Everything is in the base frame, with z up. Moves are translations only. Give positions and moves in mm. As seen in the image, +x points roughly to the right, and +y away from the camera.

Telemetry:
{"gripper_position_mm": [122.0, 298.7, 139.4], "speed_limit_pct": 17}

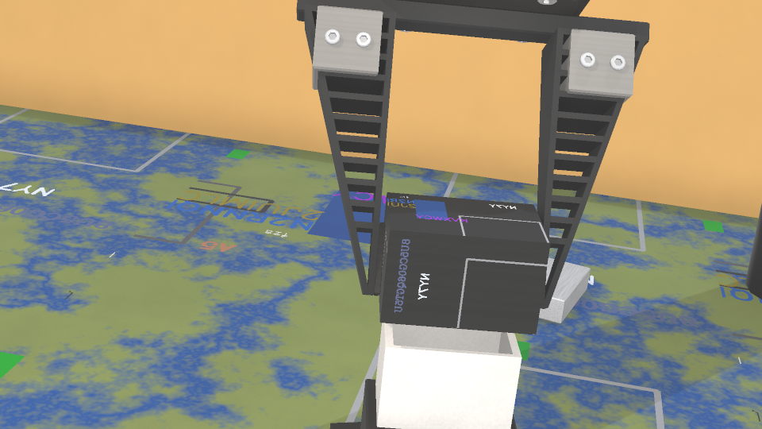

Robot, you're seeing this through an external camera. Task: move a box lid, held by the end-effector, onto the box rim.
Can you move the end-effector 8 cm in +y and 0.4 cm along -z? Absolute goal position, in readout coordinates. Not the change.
[122.0, 378.7, 135.4]

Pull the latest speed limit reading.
17%
